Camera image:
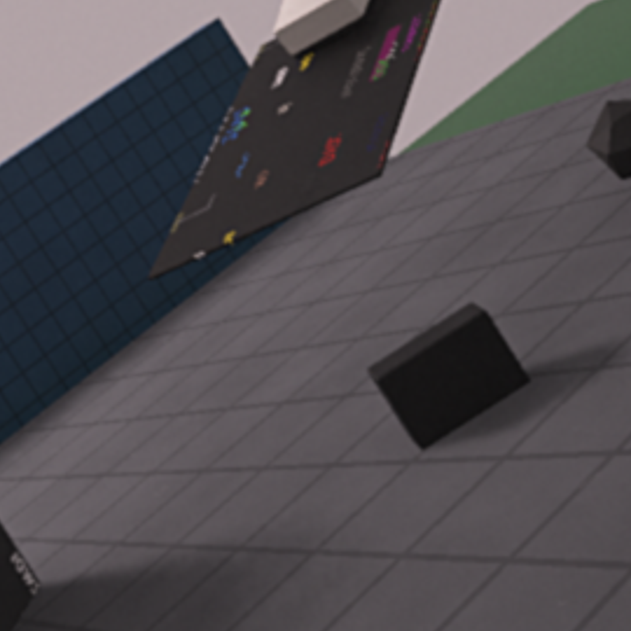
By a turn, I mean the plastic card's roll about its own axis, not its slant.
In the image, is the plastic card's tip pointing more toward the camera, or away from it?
Toward
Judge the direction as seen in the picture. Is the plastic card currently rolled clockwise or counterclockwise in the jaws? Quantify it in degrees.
2 deg clockwise
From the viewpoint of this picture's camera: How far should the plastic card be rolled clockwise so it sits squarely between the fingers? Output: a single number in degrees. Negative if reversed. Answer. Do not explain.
-2
